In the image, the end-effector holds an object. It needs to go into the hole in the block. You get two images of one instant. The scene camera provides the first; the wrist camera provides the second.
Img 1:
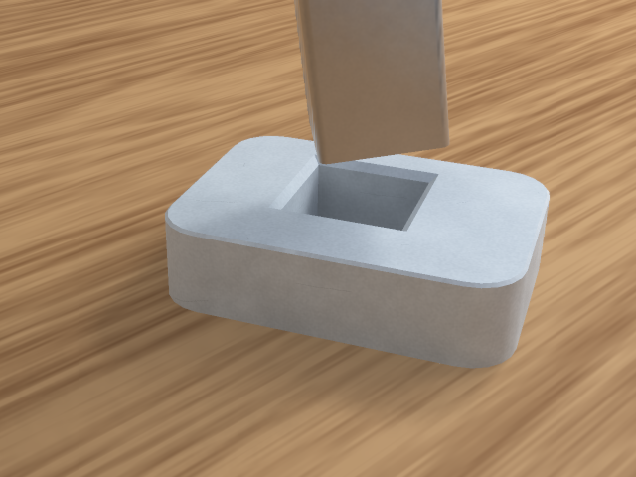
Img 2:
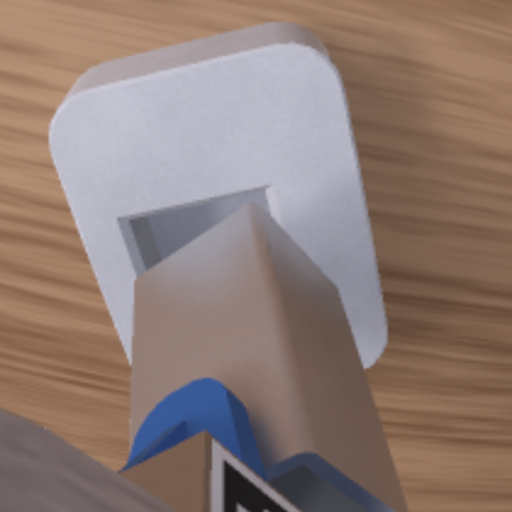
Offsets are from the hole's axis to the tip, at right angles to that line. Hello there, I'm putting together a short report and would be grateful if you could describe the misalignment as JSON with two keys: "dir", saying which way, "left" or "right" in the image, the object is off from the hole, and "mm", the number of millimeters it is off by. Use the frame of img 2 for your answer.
{"dir": "right", "mm": 5.3}
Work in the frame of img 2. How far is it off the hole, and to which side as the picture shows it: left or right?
5.3 mm to the right
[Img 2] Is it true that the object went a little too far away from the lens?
No
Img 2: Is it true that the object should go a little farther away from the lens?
Yes
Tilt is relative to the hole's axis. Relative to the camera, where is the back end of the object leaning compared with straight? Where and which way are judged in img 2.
Away from the camera
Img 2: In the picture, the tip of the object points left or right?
left
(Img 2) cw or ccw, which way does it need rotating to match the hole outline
cw
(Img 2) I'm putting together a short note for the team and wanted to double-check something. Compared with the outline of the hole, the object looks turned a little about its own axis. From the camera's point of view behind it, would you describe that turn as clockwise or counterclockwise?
Counterclockwise
